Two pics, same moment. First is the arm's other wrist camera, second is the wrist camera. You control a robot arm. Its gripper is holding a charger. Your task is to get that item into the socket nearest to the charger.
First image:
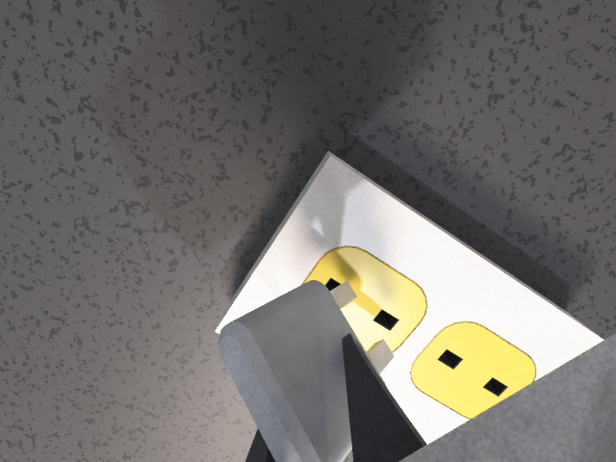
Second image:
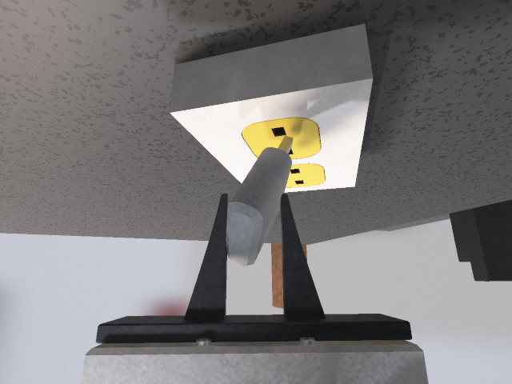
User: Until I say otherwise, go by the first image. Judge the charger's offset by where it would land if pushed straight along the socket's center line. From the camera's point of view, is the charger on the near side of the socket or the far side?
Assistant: The far side.

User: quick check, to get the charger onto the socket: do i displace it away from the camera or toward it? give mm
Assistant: toward the camera, 0.9 mm

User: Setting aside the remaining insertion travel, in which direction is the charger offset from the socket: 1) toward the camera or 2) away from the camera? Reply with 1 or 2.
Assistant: 2

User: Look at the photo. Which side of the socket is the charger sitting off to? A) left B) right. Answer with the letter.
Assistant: B

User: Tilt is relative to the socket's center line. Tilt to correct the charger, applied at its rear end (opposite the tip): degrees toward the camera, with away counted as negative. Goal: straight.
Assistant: -13°

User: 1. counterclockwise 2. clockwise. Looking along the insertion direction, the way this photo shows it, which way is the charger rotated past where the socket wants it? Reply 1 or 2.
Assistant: 2

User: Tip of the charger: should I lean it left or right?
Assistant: Left.
